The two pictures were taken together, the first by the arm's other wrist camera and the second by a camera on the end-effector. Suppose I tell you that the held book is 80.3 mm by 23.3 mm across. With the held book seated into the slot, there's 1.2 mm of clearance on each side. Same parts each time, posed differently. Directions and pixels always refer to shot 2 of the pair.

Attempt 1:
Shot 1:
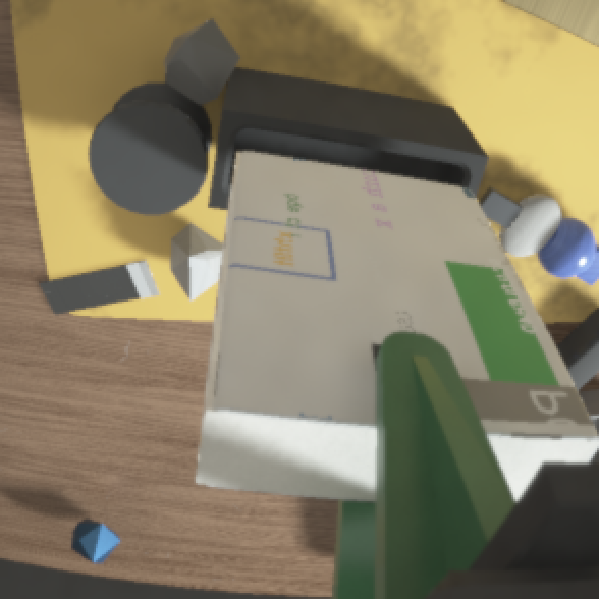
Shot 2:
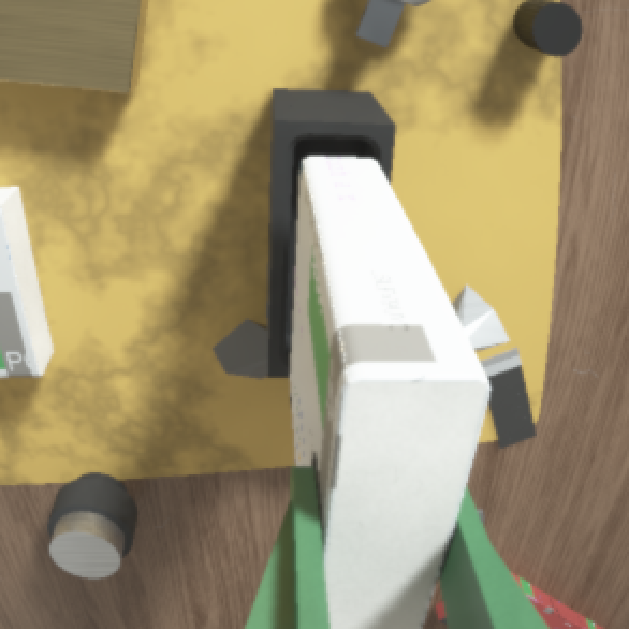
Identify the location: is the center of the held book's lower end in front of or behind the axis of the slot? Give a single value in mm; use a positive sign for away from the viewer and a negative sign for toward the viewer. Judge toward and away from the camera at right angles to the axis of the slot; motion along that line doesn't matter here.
0.1
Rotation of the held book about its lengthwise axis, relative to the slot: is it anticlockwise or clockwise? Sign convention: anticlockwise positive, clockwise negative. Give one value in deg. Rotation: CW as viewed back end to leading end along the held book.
0
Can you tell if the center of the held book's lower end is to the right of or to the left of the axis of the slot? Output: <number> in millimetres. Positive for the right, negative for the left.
0.1
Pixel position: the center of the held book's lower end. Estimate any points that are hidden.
x=332, y=280
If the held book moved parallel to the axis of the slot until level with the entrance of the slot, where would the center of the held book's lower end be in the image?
x=328, y=261

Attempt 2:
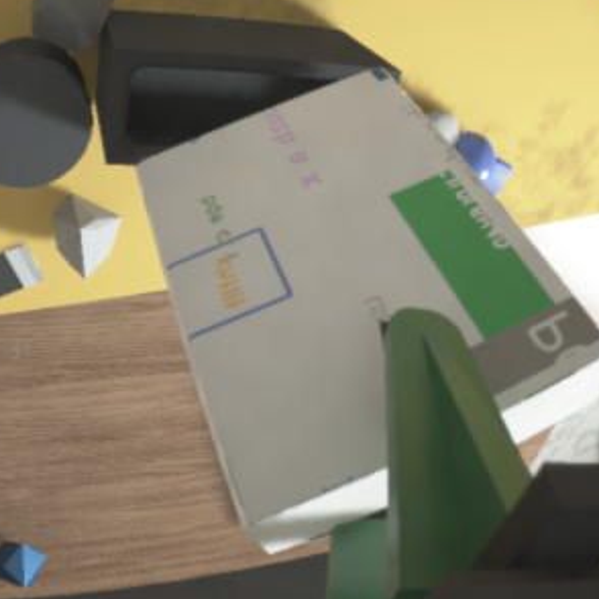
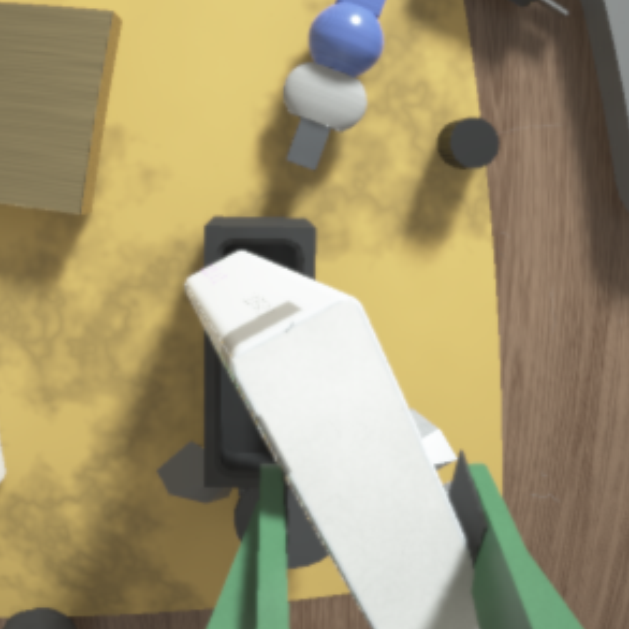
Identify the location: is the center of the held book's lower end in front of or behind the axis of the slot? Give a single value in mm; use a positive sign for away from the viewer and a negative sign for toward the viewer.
-0.2
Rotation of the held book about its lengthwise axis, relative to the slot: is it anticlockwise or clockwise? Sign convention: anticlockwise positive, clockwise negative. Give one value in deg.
28
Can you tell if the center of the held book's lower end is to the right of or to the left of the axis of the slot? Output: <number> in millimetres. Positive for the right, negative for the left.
3.8
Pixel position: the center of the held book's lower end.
x=269, y=373
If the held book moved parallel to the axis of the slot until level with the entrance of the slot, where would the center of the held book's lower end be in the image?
x=268, y=363

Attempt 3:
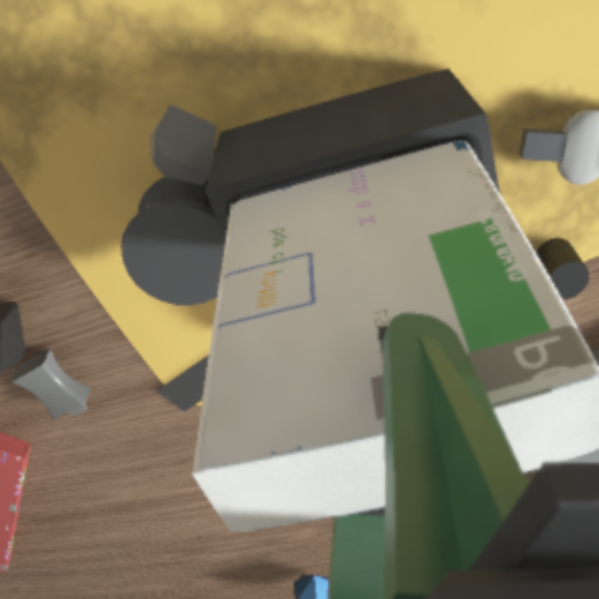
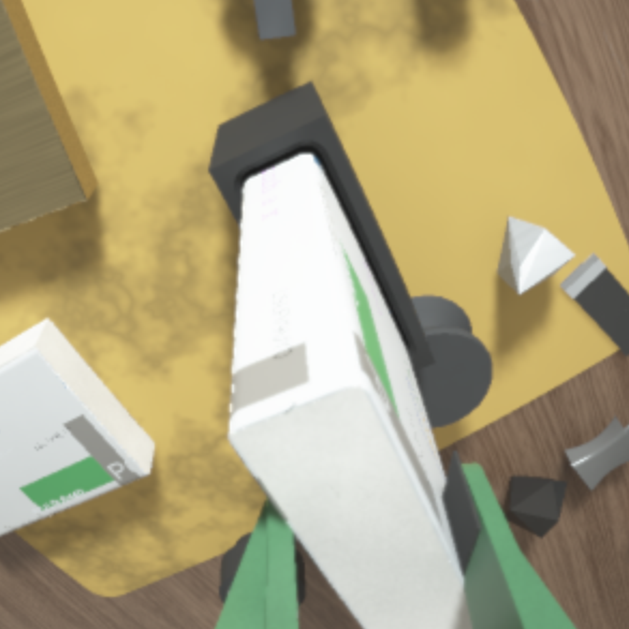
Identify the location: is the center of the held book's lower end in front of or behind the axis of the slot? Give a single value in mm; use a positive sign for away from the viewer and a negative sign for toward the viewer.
0.7
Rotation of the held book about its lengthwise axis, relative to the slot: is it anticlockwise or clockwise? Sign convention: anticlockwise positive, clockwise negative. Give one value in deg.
0
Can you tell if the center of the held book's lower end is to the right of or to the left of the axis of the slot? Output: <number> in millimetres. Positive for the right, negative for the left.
-0.3
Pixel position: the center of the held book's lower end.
x=331, y=276
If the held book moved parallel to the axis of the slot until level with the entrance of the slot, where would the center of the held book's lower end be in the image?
x=331, y=276

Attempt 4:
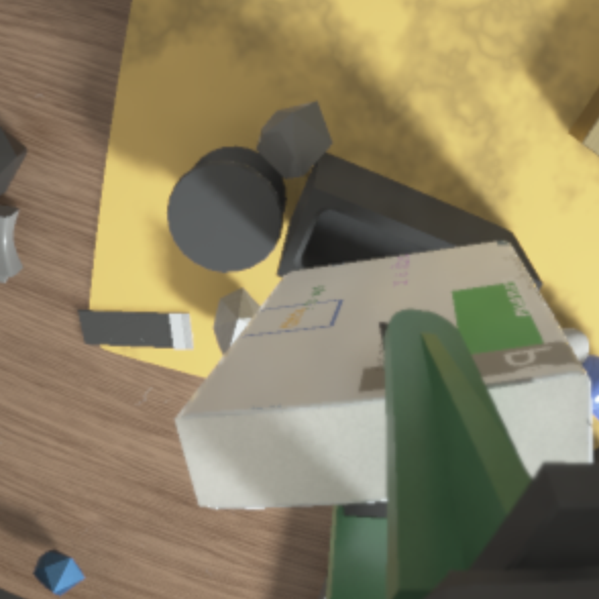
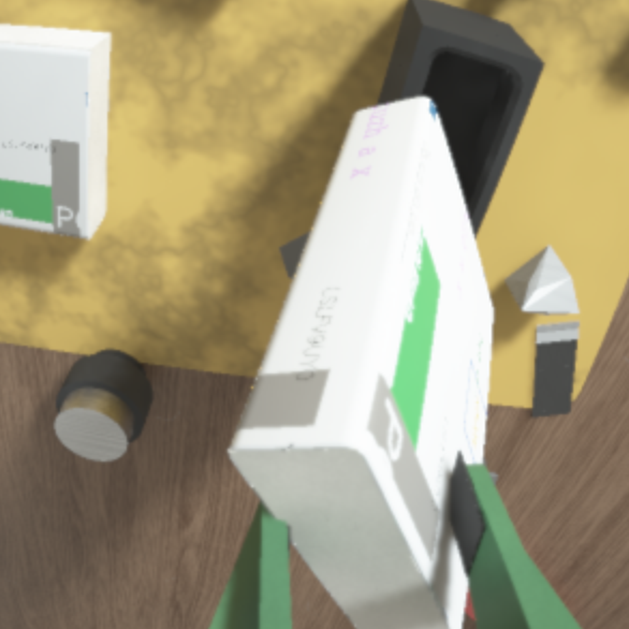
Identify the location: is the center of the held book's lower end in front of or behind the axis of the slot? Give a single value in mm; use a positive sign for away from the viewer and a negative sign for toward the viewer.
4.9
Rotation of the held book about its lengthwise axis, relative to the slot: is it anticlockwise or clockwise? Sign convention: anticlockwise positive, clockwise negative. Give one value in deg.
34
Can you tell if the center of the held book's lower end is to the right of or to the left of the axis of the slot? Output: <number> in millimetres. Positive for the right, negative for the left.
-3.8
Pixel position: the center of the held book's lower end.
x=430, y=222
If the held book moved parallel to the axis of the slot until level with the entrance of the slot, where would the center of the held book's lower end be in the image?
x=426, y=201

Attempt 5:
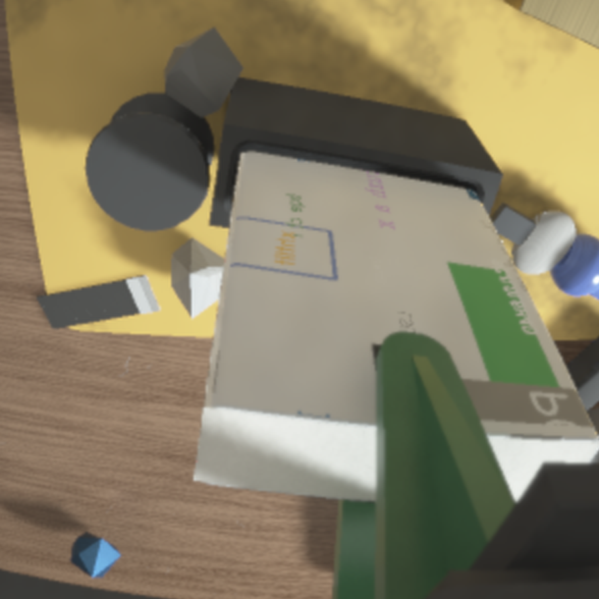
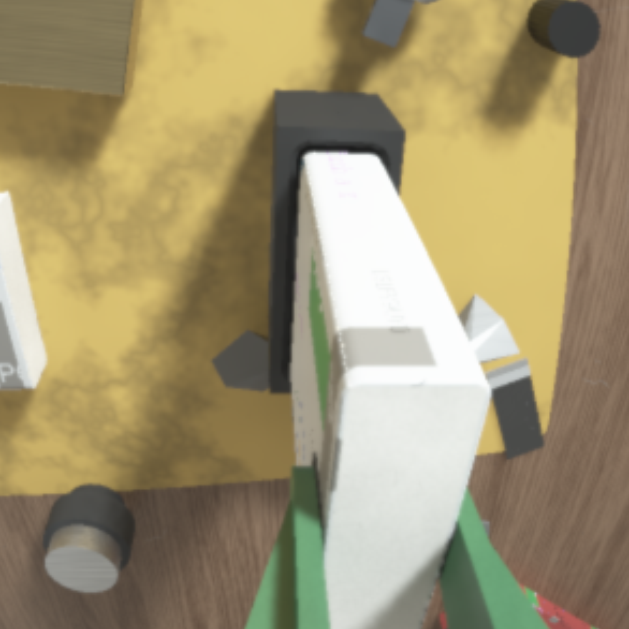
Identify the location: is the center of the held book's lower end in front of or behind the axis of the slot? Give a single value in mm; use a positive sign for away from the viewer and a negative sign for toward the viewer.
0.0
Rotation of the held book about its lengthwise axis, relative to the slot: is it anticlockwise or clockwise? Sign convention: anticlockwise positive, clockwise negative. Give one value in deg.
0
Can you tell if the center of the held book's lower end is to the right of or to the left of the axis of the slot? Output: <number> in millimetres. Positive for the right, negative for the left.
0.0
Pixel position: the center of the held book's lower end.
x=333, y=276
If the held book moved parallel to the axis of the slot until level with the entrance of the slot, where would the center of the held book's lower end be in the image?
x=332, y=274

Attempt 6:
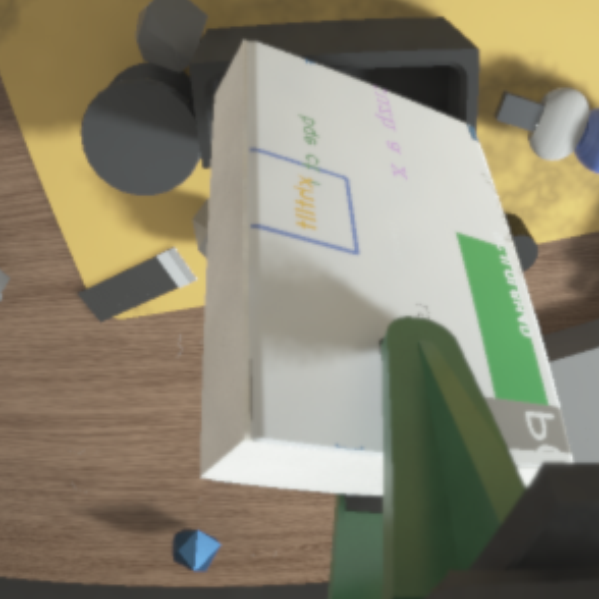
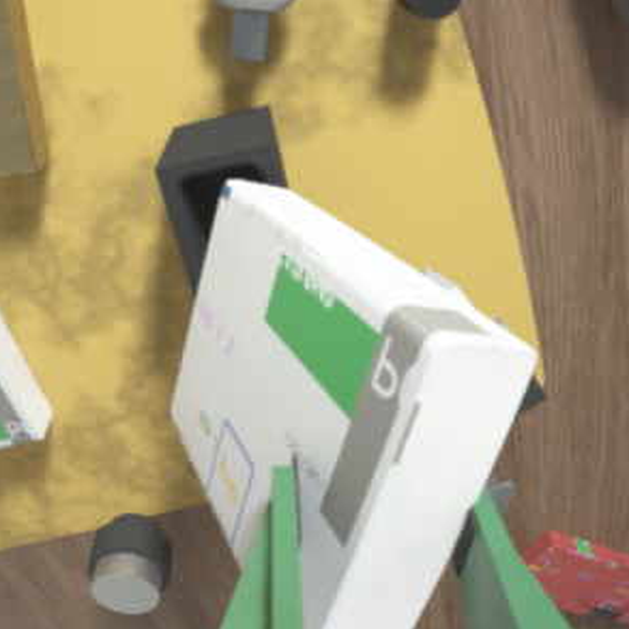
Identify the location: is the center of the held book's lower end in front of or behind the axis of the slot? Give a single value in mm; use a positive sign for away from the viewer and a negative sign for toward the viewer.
-1.7
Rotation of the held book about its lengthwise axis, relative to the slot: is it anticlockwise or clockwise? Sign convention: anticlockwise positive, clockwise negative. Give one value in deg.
-29
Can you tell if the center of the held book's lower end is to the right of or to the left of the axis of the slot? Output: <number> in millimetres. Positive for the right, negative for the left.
-5.5
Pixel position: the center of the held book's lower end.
x=229, y=309
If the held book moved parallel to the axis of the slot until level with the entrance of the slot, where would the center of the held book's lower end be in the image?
x=231, y=282
